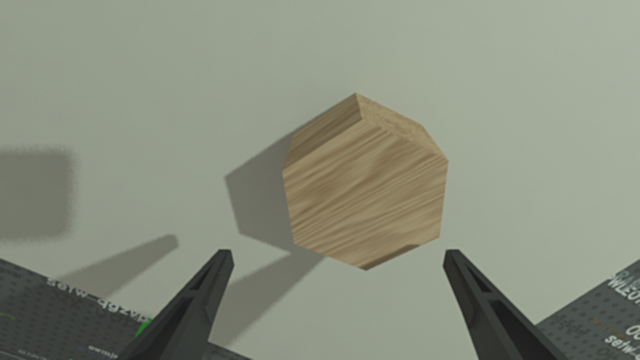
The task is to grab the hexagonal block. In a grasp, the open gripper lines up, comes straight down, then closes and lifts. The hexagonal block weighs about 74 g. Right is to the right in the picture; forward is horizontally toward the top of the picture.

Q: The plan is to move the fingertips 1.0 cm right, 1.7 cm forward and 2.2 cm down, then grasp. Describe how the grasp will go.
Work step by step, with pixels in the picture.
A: Open fingertips: [266, 191] and [460, 189]
Their height above the table: 2.9 cm
Way in: clear.
The fingers overlap it by 1.0 cm from their tips.
Width at the pads: 6.0 cm
Once gripped, the pads press on it head-on.
Weight: about 74 g
Center of mass: [360, 181], 0.2 cm horizontally from the middle of where it's gripped
The pads can hold that.
Answer: It's held firmly, and lifts cleanly.

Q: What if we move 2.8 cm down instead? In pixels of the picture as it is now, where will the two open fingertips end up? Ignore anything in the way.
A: [248, 215] and [424, 215]
